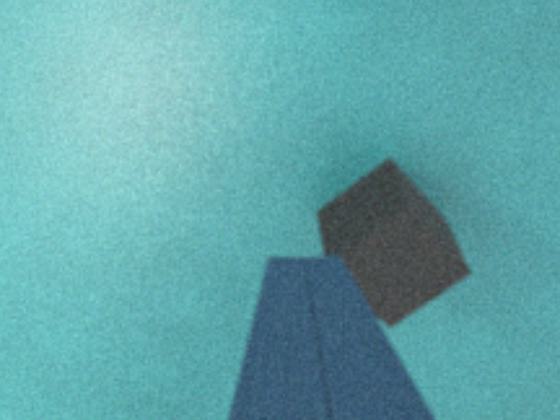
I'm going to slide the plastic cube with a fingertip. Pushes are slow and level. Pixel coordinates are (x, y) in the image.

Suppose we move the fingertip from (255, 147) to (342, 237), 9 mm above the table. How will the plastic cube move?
It slides, and turns counterclockwise by about 45° (seen from above).
